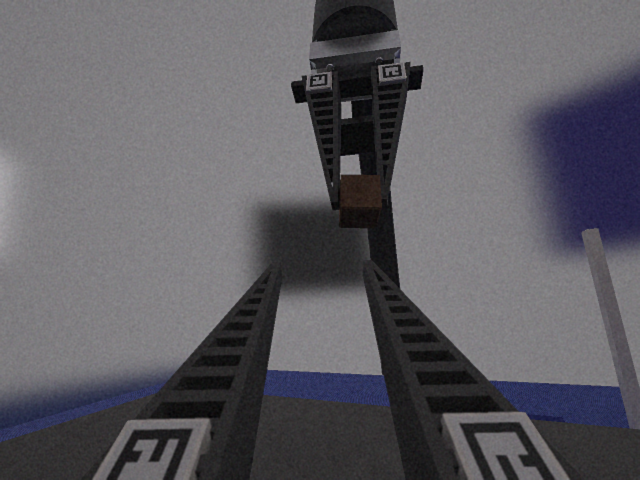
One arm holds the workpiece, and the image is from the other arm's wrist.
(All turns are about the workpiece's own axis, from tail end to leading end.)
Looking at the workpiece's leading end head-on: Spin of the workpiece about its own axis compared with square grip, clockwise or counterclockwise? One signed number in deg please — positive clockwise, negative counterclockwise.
8
